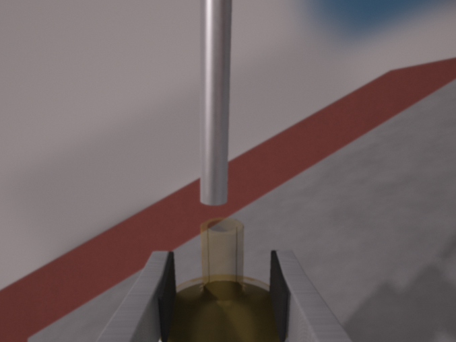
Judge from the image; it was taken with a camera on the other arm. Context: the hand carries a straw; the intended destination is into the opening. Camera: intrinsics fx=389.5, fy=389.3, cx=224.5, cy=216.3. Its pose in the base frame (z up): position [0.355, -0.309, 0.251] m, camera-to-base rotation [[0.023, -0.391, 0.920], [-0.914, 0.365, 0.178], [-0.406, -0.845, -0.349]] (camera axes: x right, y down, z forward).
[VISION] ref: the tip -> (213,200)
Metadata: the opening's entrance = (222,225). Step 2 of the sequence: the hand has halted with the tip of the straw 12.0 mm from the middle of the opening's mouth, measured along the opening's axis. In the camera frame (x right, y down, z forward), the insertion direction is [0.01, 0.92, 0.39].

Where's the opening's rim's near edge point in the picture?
(222,231)

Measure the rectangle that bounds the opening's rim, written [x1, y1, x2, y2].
[207, 219, 236, 231]

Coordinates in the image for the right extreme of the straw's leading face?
(226,200)

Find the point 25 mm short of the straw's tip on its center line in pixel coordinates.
(214,137)

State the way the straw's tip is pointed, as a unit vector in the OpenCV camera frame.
[-0.02, 0.92, 0.38]

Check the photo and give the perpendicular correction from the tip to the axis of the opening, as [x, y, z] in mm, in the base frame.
[2.6, -2.9, -1.3]

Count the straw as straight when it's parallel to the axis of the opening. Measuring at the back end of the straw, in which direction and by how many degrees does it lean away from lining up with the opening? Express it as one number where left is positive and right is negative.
-1.7°

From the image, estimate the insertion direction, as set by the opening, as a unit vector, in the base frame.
[0.00, 0.40, -0.92]

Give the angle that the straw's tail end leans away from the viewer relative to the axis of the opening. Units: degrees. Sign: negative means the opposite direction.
0.4

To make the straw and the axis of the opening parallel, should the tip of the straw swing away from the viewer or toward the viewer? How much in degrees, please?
Away, 0.4 deg
